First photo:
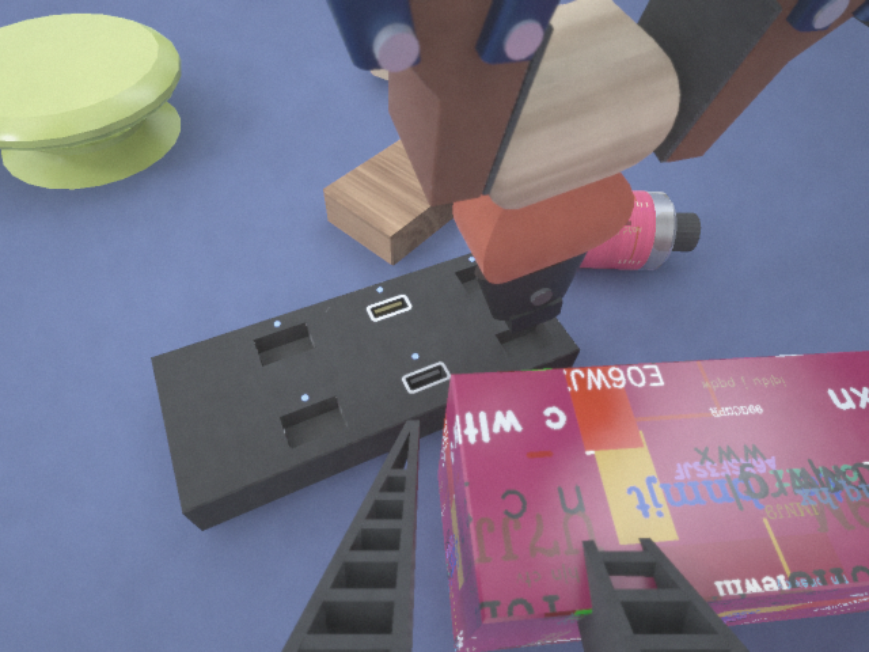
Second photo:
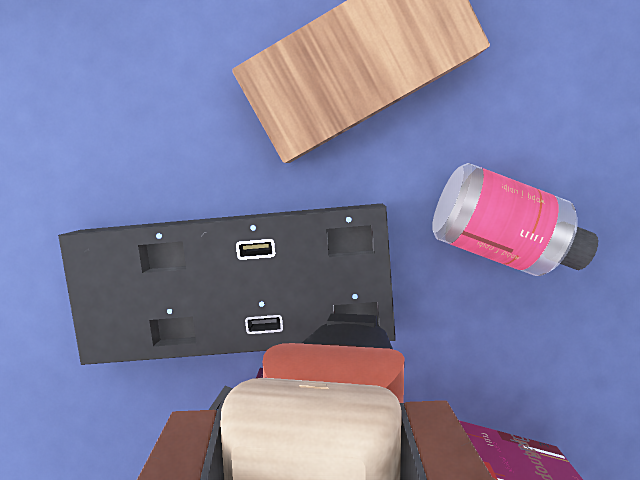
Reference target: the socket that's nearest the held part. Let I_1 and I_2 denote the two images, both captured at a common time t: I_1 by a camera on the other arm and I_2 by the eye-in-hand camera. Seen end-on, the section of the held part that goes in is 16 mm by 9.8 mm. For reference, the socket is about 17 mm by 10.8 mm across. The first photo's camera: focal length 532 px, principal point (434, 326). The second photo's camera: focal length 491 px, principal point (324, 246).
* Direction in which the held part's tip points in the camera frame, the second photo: [0.18, -0.20, 0.96]
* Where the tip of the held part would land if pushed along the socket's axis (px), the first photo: (521, 337)
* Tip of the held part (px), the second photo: (354, 324)
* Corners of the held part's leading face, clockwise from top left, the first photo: (503, 314), (540, 300), (551, 319), (514, 333)

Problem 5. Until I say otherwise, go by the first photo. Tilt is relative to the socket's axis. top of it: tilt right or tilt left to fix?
right

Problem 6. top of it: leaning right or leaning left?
left

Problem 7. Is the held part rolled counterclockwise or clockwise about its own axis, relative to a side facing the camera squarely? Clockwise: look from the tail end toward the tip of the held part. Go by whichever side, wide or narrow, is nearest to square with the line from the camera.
Counterclockwise
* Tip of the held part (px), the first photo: (527, 316)
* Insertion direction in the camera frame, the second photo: [0.02, -0.16, 0.99]

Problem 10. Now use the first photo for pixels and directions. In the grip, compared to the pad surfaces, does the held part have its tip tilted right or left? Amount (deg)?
Right, 12.6 deg
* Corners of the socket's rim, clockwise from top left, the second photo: (333, 305), (378, 301), (380, 328), (335, 332)
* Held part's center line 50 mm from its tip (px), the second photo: (331, 392)
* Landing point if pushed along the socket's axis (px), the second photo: (353, 314)
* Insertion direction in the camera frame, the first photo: [-0.04, 0.58, 0.81]

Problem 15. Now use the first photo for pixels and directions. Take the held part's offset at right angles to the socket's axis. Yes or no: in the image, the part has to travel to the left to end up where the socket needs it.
No

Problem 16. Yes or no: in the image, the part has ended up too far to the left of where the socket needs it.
Yes
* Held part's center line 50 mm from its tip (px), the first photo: (542, 203)
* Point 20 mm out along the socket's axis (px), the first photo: (538, 300)

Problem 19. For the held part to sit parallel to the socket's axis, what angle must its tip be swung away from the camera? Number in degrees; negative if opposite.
-7.9
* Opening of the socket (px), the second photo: (356, 317)
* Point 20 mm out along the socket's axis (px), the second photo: (359, 334)
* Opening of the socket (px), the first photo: (525, 338)

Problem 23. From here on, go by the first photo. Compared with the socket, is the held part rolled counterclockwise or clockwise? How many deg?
Clockwise, 4.5 deg

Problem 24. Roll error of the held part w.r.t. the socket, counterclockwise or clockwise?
Clockwise
